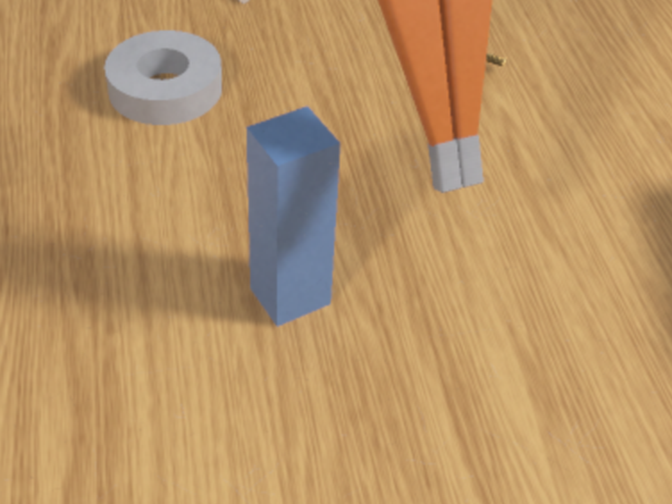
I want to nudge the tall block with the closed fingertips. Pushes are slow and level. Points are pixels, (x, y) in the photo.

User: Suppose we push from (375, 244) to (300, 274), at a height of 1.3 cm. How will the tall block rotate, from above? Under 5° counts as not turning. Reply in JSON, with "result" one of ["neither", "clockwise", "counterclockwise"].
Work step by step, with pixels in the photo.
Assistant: In the photo, it goes mostly left.
The center of mass is at (291, 222). Projected to the push's height, it's at (290, 279).
The push's line passes through the center of mass.
Pushing left, through the center of mass, slides it with almost no turn.
Answer: {"result": "neither"}
